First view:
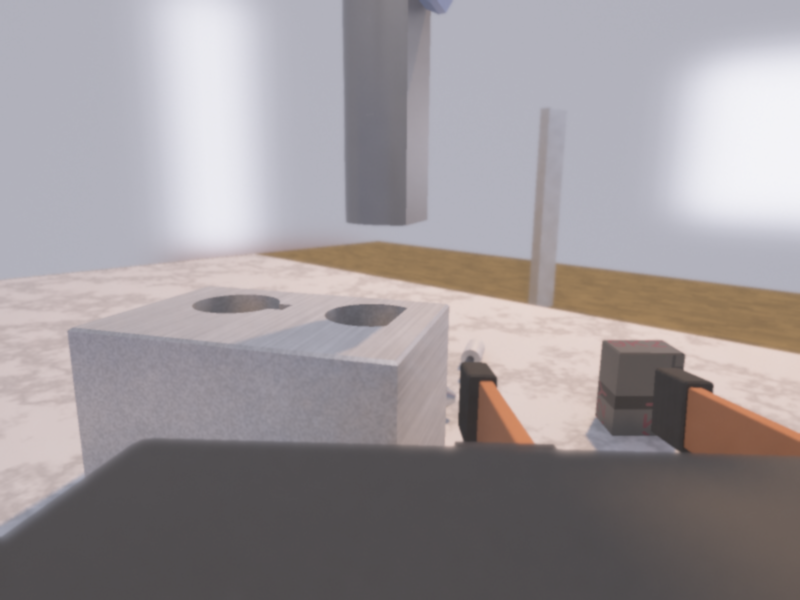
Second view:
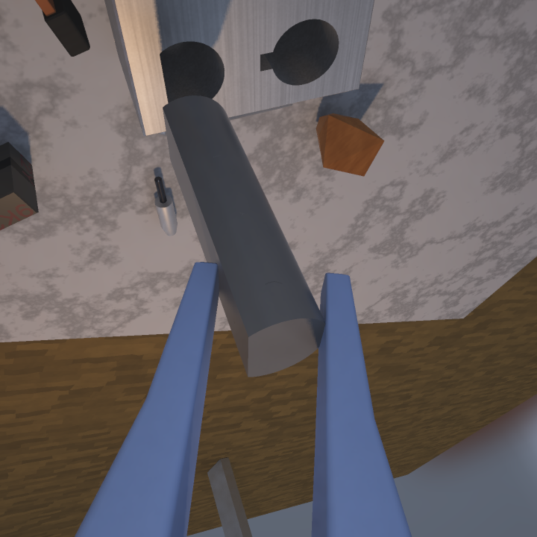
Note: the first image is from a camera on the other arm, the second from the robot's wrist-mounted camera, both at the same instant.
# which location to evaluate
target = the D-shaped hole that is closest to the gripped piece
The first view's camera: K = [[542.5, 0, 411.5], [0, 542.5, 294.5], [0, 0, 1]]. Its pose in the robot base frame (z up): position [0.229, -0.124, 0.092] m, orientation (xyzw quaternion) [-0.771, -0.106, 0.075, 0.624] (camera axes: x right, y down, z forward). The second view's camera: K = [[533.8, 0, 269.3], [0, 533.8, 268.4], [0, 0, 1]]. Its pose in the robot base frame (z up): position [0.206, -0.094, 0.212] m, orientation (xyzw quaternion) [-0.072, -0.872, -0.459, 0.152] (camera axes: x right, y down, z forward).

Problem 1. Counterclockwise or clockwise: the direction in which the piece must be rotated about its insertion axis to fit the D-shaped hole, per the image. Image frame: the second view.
counterclockwise

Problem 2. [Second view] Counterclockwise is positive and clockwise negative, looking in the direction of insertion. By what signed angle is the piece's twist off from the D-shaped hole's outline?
-2°

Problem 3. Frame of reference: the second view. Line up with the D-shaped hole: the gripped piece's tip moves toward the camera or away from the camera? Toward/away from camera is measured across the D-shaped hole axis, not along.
away
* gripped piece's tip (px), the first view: (391, 221)
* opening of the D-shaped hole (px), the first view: (371, 314)
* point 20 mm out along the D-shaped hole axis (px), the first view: (371, 245)
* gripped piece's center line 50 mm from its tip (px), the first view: (392, 26)
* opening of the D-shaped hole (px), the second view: (187, 77)
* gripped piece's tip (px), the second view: (189, 130)
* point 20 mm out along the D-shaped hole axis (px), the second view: (202, 113)
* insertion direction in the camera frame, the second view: [-0.33, -0.78, 0.53]
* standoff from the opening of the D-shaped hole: 27 mm
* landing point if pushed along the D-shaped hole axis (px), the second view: (169, 79)
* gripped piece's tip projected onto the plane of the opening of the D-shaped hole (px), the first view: (391, 316)
